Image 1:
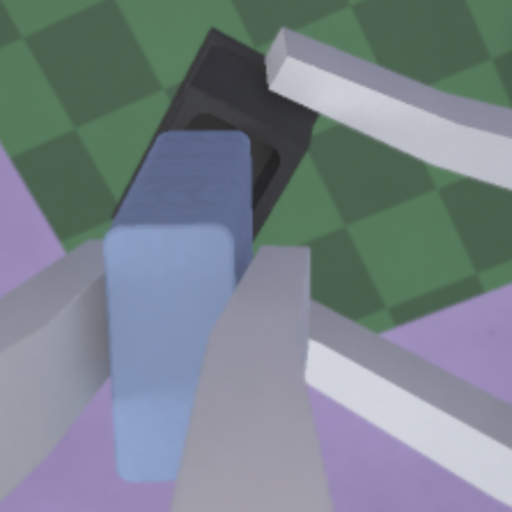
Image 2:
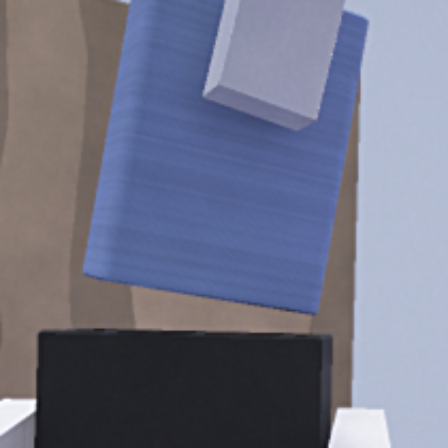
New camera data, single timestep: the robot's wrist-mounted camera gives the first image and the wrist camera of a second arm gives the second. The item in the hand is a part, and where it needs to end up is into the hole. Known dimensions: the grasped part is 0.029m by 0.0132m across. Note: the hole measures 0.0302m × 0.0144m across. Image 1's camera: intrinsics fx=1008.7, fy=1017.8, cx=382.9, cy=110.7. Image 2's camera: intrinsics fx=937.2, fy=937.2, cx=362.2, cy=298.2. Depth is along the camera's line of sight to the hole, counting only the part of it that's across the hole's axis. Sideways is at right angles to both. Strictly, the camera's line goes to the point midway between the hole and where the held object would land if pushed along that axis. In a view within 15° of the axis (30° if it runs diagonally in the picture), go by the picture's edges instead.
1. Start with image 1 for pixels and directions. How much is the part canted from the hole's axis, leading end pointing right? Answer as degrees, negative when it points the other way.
-2

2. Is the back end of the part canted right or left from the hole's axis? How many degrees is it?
right, 2 deg

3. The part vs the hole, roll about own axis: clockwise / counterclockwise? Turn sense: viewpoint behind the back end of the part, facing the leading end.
counterclockwise

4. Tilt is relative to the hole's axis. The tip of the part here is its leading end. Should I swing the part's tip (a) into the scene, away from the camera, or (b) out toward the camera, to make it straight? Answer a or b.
b

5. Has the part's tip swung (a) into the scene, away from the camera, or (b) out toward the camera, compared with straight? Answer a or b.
a

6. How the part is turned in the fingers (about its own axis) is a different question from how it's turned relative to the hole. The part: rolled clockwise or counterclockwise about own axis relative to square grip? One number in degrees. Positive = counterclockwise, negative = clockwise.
1
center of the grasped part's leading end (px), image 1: [206, 229]
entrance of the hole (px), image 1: [195, 213]
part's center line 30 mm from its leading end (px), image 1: [183, 318]
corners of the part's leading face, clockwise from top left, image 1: [154, 130], [250, 129], [254, 323], [163, 325]
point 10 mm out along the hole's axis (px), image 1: [183, 245]
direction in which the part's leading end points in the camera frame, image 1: [-0.08, -0.22, 0.97]
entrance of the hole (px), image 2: [196, 332]
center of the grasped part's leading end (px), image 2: [201, 295]
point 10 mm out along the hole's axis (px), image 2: [198, 256]
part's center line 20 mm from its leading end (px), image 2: [228, 144]
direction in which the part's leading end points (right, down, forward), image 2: [-0.17, 0.98, 0.00]
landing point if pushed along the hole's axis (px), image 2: [200, 332]
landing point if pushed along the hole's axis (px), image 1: [211, 214]

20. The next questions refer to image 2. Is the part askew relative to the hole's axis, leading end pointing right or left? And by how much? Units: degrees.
left, 8 deg
